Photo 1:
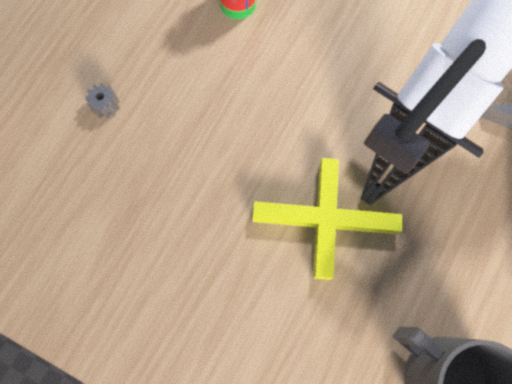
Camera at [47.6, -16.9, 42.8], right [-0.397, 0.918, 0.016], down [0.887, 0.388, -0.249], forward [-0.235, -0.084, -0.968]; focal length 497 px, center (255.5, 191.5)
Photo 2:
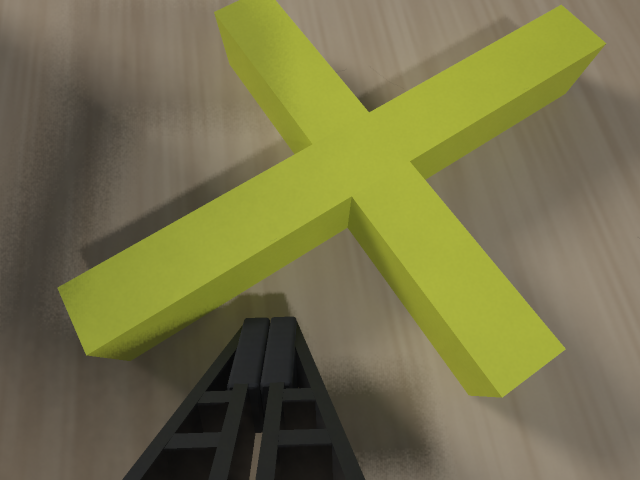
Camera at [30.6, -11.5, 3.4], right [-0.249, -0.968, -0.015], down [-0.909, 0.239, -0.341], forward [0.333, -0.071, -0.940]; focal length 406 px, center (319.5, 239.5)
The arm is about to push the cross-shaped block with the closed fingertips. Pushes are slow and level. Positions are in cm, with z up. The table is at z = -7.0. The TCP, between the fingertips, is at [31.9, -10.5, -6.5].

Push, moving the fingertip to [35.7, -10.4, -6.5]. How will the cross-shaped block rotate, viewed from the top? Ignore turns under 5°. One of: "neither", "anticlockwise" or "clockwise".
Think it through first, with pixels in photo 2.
The push goes from [272, 339] to [240, 201].
In photo 2, it goes mostly up.
The center of mass is at [357, 173]. Projected to the push's height, it's at [356, 180].
The push's line passes left of the center of mass.
Pushing up, left of the center of mass, turns it clockwise.
Answer: clockwise

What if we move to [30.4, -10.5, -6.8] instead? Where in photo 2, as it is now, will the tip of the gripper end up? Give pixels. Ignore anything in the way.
[289, 405]
